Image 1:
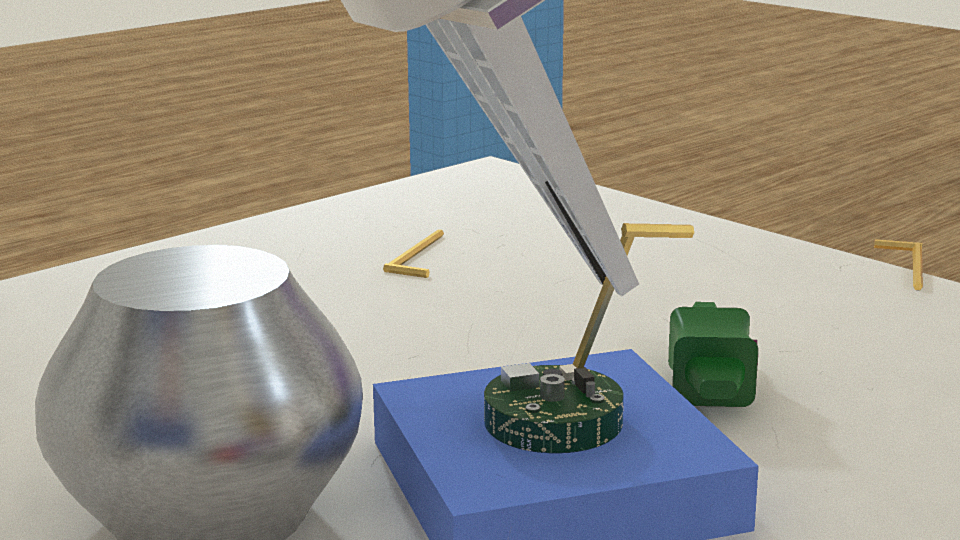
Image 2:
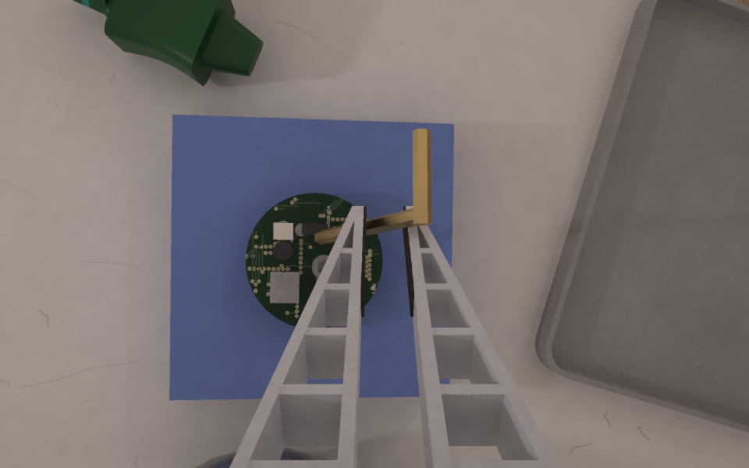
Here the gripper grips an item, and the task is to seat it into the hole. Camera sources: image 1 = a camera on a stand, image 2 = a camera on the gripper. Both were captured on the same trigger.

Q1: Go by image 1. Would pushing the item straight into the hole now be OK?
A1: Not yet. Swing the item's rear end 15 degrees left and 20 degrees farther from the camera, pivoting on its tip. Shift the item 8.7 mm left and 5.1 mm closer to the camera. Then slide it straight in.
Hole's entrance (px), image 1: (552, 379)
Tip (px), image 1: (578, 364)
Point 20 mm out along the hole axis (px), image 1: (553, 323)
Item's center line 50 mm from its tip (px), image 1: (621, 254)
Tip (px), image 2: (319, 237)
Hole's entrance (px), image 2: (324, 267)
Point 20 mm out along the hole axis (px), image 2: (325, 271)
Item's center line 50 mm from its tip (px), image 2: (400, 220)
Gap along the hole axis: 3.1 mm
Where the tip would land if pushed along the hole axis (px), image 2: (319, 237)
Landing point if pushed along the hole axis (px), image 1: (578, 373)
